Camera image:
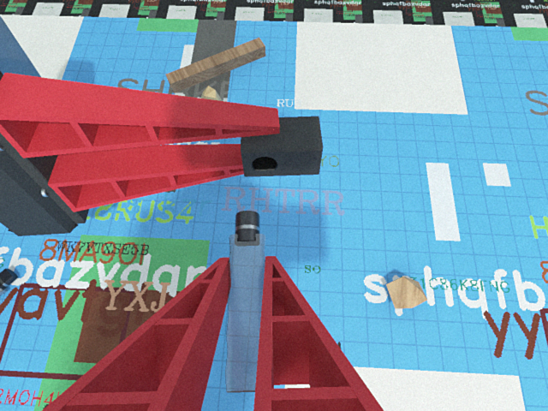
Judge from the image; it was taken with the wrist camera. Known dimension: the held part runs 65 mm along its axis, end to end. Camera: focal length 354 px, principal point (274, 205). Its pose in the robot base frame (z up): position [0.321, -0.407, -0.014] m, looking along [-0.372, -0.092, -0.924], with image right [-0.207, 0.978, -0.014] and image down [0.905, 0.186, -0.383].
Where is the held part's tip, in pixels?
(247, 214)
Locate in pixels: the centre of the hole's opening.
(264, 165)
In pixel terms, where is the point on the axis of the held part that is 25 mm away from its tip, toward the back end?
(247, 274)
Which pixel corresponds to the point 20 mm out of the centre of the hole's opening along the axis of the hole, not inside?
(265, 201)
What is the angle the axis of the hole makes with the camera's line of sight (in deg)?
50 degrees
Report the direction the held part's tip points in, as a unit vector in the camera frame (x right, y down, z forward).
[-0.02, -0.92, 0.39]
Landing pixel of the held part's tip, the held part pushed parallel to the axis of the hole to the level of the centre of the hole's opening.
(248, 165)
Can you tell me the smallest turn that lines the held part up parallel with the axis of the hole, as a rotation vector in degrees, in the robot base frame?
[2, -10, 0]
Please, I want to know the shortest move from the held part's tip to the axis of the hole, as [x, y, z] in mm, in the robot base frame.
[-1.6, 7.2, -0.6]
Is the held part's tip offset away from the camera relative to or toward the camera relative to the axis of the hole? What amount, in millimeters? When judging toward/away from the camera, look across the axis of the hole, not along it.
0 mm
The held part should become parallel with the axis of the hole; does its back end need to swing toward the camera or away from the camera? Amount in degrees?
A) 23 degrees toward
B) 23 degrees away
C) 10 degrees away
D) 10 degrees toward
D
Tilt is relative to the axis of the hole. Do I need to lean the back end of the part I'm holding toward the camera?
Yes.
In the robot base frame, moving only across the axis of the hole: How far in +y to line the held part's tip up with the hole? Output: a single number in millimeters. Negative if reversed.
+7
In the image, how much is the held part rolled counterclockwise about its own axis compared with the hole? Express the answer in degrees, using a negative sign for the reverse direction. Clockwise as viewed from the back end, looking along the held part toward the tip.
0
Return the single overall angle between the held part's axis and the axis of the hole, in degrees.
10 degrees
